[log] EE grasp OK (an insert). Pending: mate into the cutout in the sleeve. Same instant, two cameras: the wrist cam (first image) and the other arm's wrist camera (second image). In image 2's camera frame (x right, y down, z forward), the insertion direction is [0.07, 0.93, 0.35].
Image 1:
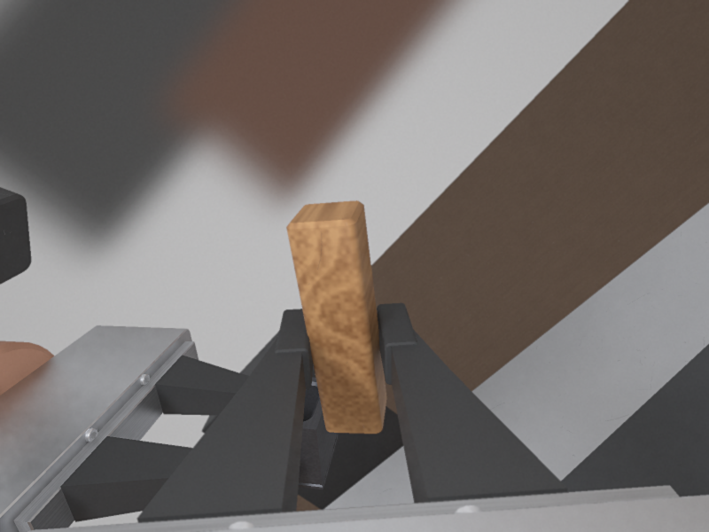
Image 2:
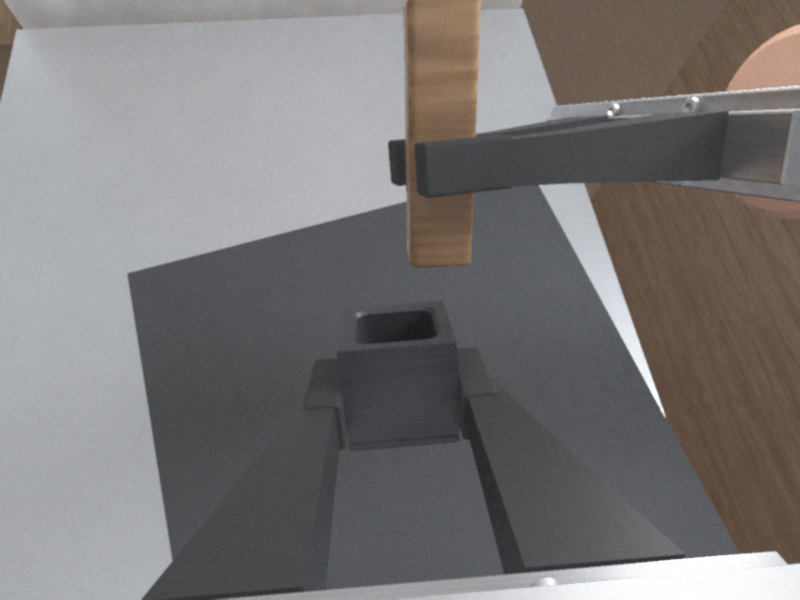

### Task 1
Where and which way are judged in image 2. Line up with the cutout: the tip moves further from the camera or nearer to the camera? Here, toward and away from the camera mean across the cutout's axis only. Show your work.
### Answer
Image 2: tip at (437, 258), cutout at (394, 323)
Image 1: tip at (357, 414), cutout at (289, 399)
Let g be the gap along the axis, d the offset away from image 2's camera, and s the offset to the right in image 2
s ≈ 13.2 mm
In image 2 it looks 19.0 mm out along the axis: 0.92 g + 0.39 d - 0.02 s = 19.0
In image 1 it looks 21.2 mm across the axis (right is positive): 0.9 d - 0.43 s = 21.2
Solving: g = 8.3 mm, d = 29.9 mm
Answer: Nearer
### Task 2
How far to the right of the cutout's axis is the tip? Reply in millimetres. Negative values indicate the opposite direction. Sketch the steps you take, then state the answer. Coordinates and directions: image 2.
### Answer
Tip at (437, 258), cutout at (394, 323)
Gap along the axis ≈ 8.3 mm
Pushed straight in, it lands at (438, 283)
Its miss has a component of 45.8 px to the right
Scale that way ≈ 3.46 px/mm
Offset = 45.8 / 3.46 = 13.2 mm
Answer: 13.2
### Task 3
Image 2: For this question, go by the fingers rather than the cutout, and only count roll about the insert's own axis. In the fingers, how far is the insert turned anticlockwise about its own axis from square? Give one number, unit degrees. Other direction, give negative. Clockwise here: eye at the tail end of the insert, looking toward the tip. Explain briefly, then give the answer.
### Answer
Across its tip, its midline runs from (412, 259) to (462, 257)
Square in the fingers, that would run from (413, 261) to (461, 255)
So it's rolled about 12° clockwise
Answer: -12
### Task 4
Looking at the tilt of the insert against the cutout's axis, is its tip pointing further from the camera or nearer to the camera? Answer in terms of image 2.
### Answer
Further
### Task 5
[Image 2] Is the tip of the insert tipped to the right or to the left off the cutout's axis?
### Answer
Left
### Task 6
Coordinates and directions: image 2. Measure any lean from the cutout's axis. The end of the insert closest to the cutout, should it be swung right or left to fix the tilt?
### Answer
It should be swung right.
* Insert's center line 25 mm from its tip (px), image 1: (347, 351)
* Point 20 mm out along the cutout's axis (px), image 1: (282, 354)
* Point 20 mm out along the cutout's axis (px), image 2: (389, 249)
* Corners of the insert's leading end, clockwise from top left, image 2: (410, 251), (458, 249), (467, 266), (414, 268)
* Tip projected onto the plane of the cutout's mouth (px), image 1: (358, 434)
